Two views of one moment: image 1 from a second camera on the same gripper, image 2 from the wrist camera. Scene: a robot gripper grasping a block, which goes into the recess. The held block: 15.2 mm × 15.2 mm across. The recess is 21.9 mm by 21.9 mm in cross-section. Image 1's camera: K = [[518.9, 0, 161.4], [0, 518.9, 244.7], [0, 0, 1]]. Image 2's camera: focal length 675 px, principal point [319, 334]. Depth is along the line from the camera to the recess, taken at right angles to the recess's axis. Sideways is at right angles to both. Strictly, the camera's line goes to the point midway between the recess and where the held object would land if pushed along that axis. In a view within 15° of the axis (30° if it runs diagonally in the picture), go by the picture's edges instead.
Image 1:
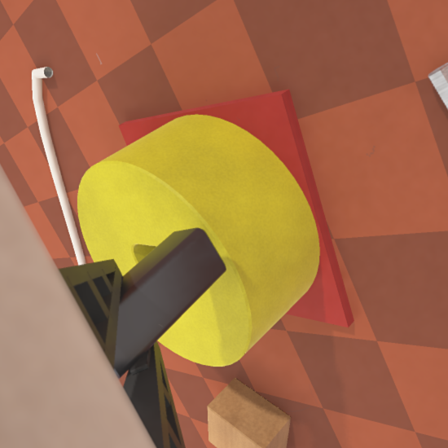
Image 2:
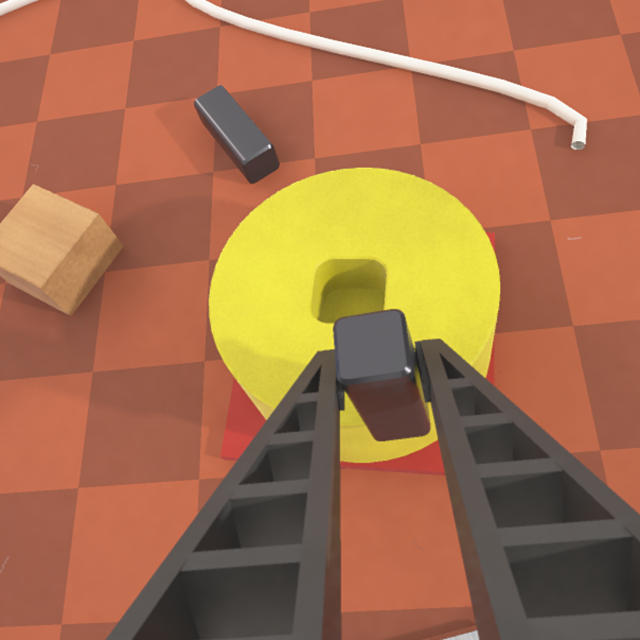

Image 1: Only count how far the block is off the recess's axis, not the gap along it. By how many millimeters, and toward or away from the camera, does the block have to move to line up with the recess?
43.5 mm away from the camera.

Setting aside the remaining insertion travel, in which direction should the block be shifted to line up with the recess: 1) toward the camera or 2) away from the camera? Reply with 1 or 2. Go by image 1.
2
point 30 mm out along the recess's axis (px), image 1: [94, 320]
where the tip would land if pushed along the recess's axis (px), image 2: [400, 421]
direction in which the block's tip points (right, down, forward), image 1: [0.65, -0.57, 0.49]
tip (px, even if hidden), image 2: [399, 411]

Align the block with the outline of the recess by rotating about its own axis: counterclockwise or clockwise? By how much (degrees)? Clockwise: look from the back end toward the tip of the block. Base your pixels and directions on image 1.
10° clockwise

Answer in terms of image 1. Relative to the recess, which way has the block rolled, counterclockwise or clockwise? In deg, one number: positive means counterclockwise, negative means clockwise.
10
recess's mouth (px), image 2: [348, 289]

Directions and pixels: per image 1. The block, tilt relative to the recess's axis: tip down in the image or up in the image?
up

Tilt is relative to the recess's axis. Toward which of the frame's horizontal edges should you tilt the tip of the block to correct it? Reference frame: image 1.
Toward the bottom edge
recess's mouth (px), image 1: [156, 271]
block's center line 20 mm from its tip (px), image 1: [153, 293]
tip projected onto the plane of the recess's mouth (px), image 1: [218, 235]
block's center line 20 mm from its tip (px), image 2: [387, 385]
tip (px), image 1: [200, 249]
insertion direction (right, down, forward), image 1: [0.69, -0.51, 0.51]
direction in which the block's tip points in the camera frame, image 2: [0.23, 0.41, 0.88]
